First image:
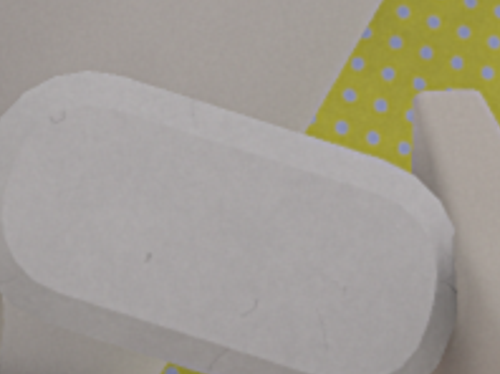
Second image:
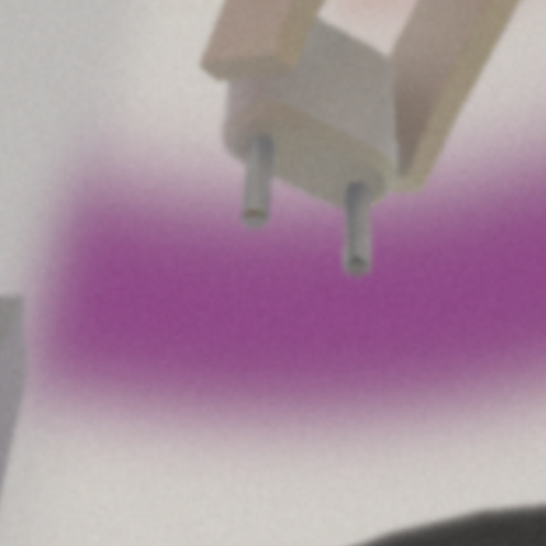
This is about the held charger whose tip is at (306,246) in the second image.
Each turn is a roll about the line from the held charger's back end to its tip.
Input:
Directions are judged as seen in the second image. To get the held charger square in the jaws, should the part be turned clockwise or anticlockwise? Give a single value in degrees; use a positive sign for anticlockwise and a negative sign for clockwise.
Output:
-19
